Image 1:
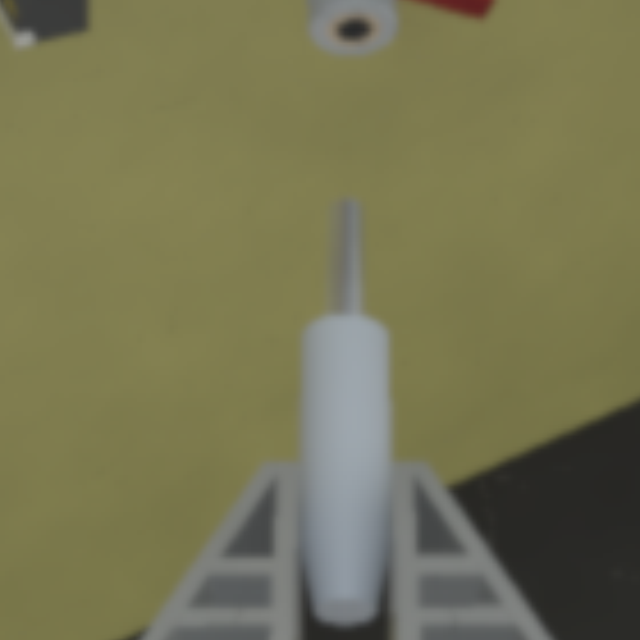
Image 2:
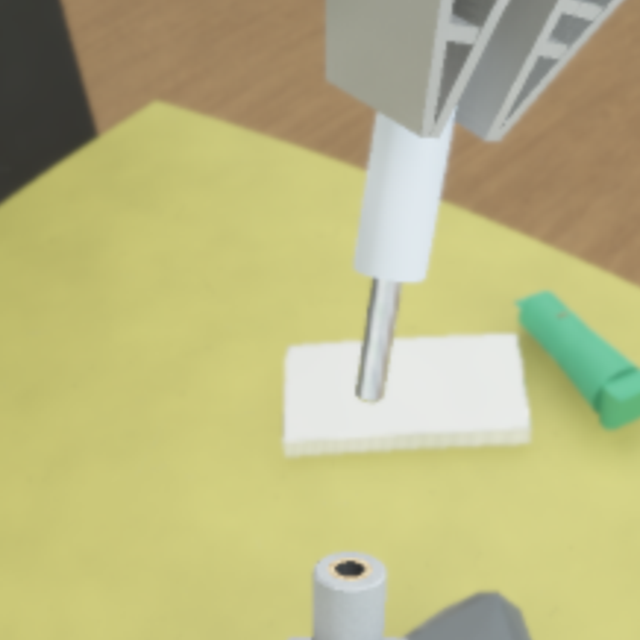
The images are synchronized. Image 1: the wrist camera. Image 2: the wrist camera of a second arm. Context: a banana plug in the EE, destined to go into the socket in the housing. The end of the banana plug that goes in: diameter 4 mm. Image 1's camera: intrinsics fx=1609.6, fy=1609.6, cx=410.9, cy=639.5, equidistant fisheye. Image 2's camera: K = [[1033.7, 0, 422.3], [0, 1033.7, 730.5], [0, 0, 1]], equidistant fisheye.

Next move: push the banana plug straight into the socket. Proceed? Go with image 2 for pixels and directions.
No. Tilt the banana plug's tail end 6° left, pivoting on its leading end. Move the banana plug 2 mm left and 2 mm to the near side. Then guide it straight in.

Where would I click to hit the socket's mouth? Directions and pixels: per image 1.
[353, 29]

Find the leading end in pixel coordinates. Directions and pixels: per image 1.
[345, 205]

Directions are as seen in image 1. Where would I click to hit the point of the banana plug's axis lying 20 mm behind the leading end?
[345, 354]

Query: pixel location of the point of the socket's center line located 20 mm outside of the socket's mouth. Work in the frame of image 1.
[366, 162]

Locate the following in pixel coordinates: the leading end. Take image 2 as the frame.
[368, 399]

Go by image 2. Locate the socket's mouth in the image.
[350, 569]

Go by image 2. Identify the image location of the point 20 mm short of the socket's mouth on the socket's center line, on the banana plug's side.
[354, 443]

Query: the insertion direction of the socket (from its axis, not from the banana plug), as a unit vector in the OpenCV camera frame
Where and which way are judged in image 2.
[-0.06, 0.76, 0.64]

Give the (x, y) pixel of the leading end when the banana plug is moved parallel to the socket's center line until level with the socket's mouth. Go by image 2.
[362, 562]

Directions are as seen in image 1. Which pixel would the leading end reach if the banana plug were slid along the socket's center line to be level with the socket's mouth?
[331, 31]

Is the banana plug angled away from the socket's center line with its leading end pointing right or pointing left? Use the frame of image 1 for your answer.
Right
